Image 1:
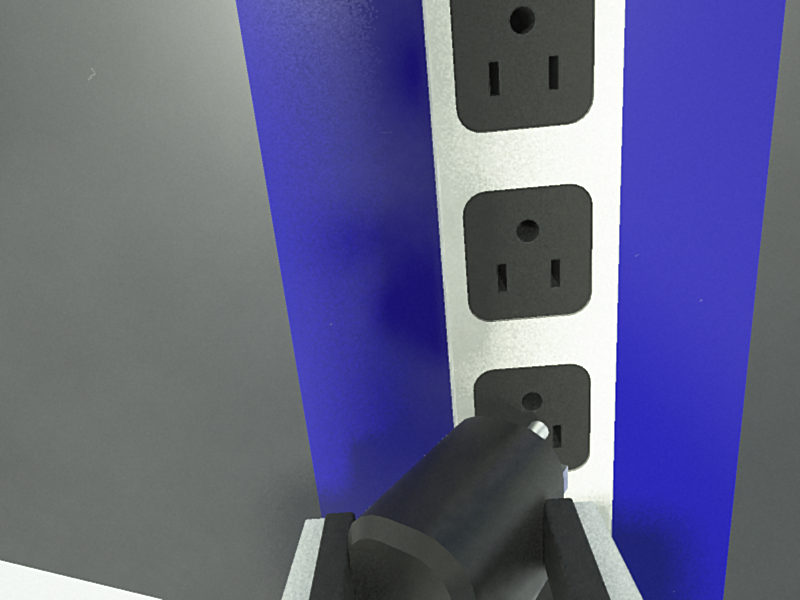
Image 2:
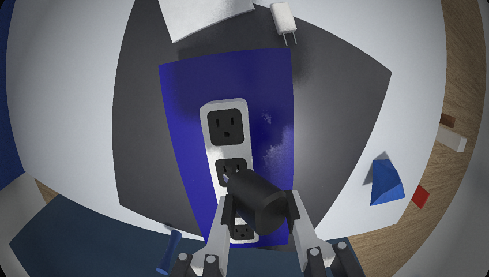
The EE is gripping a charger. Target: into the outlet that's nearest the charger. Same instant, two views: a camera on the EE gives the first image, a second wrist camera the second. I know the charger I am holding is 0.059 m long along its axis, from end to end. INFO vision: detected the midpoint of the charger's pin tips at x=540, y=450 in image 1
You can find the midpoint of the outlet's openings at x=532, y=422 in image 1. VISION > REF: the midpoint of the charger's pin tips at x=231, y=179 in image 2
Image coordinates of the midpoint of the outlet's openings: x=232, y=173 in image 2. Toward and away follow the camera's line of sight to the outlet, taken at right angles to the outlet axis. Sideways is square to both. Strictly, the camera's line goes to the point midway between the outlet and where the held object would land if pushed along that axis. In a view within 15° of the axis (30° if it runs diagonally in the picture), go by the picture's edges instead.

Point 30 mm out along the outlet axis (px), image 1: x=558, y=495
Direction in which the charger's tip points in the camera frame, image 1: [0.57, -0.31, 0.76]
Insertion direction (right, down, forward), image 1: [0.02, -0.34, 0.94]
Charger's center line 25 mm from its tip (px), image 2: x=246, y=193
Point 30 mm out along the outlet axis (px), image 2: x=228, y=192
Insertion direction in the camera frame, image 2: [0.02, -0.34, 0.94]
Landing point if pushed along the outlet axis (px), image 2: x=232, y=172
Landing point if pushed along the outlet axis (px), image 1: x=531, y=424
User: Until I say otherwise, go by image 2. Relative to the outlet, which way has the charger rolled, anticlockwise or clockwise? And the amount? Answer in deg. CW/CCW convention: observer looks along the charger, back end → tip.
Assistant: 0.0 deg
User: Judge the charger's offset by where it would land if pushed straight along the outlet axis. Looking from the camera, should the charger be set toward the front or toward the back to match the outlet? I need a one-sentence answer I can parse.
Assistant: It should be set toward the back.
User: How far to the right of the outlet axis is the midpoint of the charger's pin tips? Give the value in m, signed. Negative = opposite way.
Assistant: +0.0002
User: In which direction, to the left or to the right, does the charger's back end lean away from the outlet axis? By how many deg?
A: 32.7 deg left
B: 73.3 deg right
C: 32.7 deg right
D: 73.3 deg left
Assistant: C
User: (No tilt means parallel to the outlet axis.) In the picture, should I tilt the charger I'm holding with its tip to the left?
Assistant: No
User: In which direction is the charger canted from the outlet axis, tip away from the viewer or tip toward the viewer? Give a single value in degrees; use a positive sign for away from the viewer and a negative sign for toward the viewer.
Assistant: +9.3
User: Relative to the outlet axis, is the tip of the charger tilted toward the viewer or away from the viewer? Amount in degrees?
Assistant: 9.3 deg away
